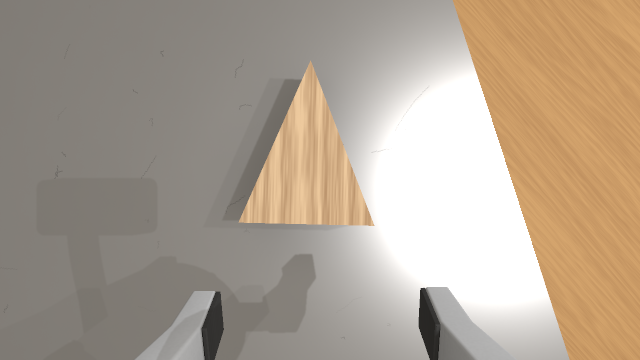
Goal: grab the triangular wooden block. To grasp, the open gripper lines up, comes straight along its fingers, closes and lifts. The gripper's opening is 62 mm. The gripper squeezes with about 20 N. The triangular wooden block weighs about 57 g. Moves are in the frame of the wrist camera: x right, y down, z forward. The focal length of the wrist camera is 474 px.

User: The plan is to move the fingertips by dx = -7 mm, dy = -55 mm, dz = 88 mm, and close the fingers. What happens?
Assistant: It's held firmly, and lifts cleanly.

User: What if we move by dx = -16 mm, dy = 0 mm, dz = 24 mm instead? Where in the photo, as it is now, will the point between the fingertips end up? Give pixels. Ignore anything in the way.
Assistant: (276, 291)

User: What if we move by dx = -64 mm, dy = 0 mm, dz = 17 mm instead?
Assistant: (140, 295)

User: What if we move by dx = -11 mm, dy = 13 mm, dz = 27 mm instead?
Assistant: (290, 323)

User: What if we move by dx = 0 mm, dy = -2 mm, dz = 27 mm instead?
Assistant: (320, 284)

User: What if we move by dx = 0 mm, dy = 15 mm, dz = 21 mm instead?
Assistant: (320, 334)

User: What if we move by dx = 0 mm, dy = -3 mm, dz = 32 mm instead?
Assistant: (320, 277)

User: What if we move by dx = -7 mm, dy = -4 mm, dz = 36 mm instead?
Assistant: (301, 272)
